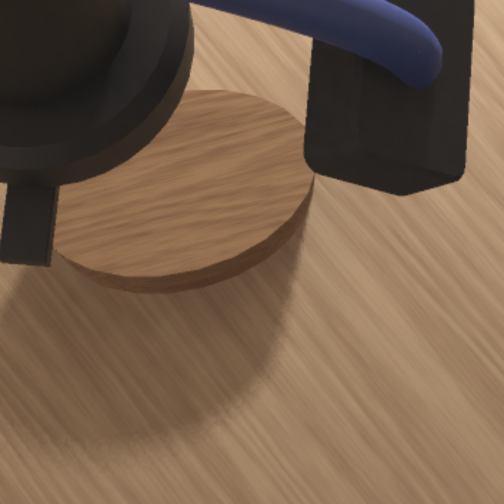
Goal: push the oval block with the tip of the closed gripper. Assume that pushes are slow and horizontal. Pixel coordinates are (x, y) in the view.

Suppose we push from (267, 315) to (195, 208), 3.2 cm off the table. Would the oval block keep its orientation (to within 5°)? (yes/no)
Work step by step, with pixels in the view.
In the view, it goes mostly up.
The center of mass is at (179, 194). Projected to the push's height, it's at (178, 189).
The push's line passes through the center of mass.
Pushing up, through the center of mass, slides it with almost no turn.
Answer: yes
